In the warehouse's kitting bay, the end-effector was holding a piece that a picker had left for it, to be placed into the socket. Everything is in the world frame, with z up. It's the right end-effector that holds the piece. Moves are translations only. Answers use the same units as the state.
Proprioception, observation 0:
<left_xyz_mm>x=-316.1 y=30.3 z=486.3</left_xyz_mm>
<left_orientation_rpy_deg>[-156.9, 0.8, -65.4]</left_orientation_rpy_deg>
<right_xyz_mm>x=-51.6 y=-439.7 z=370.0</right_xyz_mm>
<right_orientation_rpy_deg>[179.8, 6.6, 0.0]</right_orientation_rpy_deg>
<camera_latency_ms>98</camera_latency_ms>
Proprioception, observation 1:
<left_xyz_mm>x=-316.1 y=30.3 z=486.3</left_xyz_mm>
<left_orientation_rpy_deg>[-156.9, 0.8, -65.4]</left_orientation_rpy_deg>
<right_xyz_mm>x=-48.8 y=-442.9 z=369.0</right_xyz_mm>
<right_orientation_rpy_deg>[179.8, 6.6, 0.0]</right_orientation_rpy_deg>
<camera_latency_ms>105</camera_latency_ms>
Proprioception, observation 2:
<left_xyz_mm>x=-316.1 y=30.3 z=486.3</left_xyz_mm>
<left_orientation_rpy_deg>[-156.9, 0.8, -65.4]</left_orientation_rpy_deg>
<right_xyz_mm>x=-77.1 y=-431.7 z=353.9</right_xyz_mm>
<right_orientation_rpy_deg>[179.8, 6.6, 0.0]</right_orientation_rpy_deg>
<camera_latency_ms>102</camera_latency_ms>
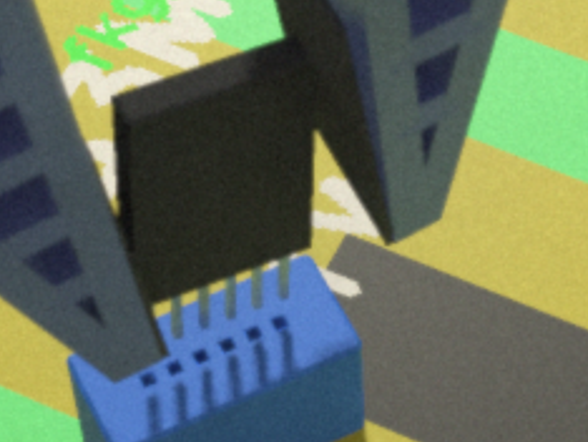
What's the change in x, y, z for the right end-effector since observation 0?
x=-25.5 y=8.0 z=-16.1
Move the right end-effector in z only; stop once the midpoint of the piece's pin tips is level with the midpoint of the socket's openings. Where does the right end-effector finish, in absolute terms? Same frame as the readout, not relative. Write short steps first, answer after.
Now at x=-77.1 y=-431.7 z=353.9
Move by x=0.0 y=0.0 z=-3.0
x: -77.1 + 0.0 = -77.1
y: -431.7 + 0.0 = -431.7
z: 353.9 - 3.0 = 350.9
So: x=-77.1 y=-431.7 z=350.9
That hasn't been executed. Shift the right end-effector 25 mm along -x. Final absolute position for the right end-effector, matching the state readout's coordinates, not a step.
x=-102.1 y=-431.7 z=353.9
